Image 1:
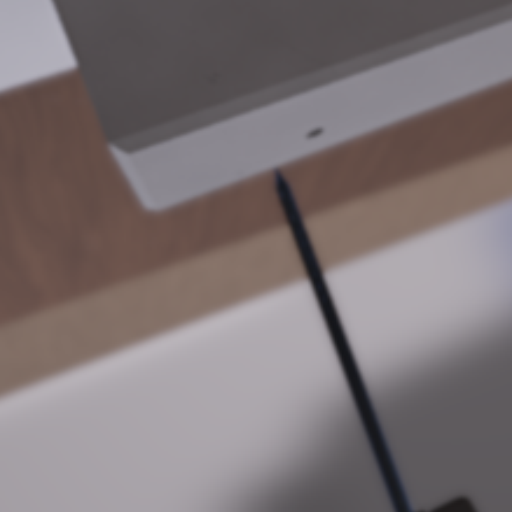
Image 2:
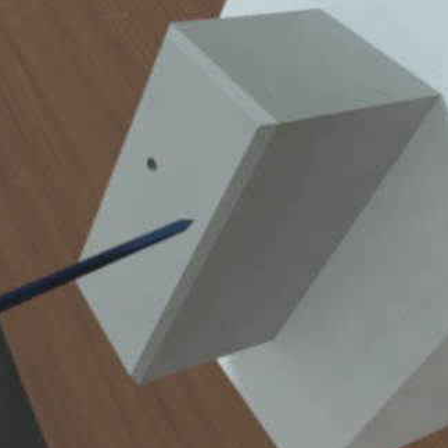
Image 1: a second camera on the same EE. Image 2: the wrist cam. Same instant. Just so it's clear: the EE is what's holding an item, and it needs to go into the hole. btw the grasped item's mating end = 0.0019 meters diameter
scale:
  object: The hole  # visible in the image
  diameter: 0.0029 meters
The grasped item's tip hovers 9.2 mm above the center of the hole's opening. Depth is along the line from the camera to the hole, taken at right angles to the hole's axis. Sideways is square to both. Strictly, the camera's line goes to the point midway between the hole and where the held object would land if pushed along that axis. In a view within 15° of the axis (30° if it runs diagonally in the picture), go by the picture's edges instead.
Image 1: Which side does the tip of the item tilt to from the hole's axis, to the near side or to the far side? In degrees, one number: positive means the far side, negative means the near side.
11
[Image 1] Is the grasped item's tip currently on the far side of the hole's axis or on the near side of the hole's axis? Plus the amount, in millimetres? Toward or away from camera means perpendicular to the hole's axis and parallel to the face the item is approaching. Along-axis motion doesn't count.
Near side, 20.3 mm
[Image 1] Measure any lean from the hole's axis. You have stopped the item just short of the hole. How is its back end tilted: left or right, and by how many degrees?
Left, 2°
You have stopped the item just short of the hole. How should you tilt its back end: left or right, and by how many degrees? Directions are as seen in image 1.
Right, 2°
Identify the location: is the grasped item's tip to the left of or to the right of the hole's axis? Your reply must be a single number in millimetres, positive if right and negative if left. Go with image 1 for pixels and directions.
-6.5
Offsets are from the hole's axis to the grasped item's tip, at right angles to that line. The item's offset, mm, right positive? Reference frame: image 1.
-6.5 mm
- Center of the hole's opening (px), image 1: [314, 133]
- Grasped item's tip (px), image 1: [275, 167]
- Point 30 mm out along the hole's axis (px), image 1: [400, 320]
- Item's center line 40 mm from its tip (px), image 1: [399, 499]
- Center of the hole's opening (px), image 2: [151, 164]
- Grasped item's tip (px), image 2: [193, 220]
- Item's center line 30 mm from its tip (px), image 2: [46, 283]
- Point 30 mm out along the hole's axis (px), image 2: [10, 192]
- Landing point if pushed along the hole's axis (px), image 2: [238, 209]
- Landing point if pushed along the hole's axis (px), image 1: [246, 101]
